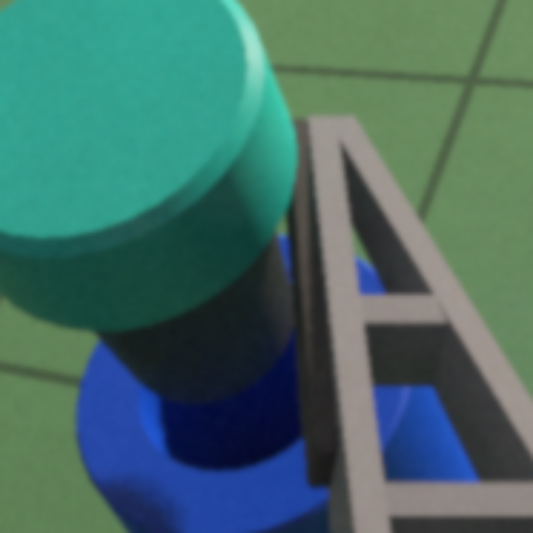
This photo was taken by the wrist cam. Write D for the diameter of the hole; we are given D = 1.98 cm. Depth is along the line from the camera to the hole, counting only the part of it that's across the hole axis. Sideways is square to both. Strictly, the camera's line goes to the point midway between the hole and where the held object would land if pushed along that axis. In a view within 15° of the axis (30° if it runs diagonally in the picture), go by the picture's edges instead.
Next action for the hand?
Tilt the grasped workpiece's rear end 7° further from the camera, pivoting on its bottom. Then slide it straight in.
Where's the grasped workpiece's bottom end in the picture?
(205, 319)
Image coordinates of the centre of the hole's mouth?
(237, 376)
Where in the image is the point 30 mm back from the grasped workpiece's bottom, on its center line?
(98, 120)
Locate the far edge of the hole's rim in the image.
(197, 306)
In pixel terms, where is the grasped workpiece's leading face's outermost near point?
(245, 389)
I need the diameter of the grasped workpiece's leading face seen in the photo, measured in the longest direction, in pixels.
183 px
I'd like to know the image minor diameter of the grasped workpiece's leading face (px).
154 px
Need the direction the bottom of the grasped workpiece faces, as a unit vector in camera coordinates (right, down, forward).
[0.30, 0.66, 0.69]
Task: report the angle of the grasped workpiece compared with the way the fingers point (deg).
90°
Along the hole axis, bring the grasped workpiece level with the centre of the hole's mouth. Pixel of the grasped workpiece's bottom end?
(238, 376)
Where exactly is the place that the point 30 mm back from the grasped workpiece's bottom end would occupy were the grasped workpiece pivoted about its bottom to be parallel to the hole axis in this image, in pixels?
(76, 93)
